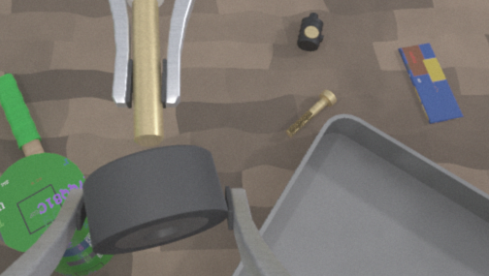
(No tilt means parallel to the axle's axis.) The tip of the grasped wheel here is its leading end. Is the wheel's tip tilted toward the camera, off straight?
No.
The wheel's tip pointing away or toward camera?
away
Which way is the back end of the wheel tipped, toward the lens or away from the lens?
Toward the lens
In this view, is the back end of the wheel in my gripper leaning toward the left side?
No
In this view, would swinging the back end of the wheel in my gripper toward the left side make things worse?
No
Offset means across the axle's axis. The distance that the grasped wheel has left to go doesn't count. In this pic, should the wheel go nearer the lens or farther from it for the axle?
Farther
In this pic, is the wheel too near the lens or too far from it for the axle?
Too near
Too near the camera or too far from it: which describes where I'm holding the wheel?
Too near the camera.
